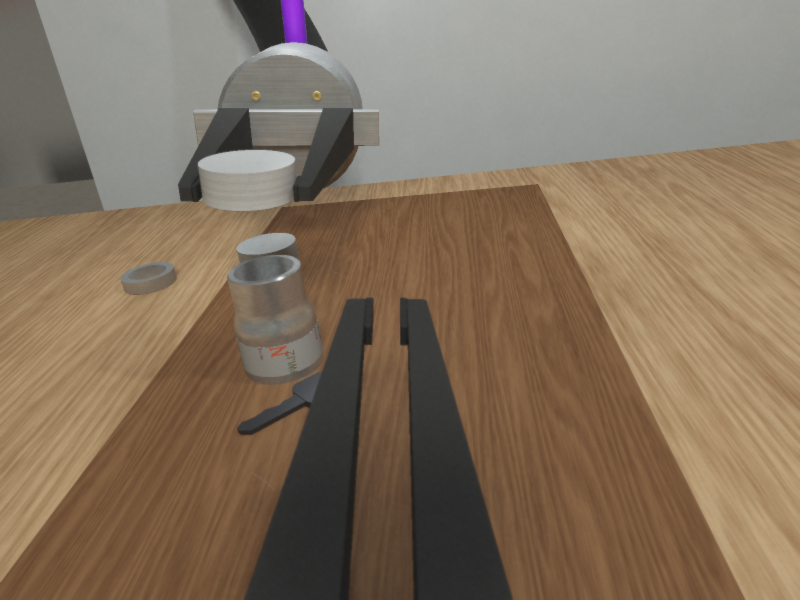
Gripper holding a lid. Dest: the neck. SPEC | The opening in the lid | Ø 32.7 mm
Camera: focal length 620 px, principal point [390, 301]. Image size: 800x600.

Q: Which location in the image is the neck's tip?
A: [263, 268]
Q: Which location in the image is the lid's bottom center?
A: [250, 196]
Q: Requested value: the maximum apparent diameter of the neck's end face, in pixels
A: 72 px
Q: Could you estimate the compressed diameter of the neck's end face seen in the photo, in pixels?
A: 25 px
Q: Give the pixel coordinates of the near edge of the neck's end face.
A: [266, 281]
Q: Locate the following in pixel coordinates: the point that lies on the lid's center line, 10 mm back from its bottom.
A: [248, 172]
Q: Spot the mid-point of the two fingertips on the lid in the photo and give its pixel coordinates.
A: [245, 194]
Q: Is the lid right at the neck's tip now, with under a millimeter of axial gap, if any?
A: no
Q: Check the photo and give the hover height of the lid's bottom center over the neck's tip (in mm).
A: 31.2 mm
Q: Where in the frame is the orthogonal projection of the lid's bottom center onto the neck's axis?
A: [247, 197]
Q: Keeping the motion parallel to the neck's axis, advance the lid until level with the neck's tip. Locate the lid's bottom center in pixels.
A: [266, 268]
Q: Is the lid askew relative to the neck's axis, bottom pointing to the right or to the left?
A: left
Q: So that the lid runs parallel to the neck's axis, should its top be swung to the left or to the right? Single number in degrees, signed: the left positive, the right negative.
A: 6.2
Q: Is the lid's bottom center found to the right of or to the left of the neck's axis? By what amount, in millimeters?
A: right, 1.1 mm
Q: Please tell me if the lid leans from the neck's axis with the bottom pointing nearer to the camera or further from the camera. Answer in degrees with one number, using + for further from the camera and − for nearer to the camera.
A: 2.5
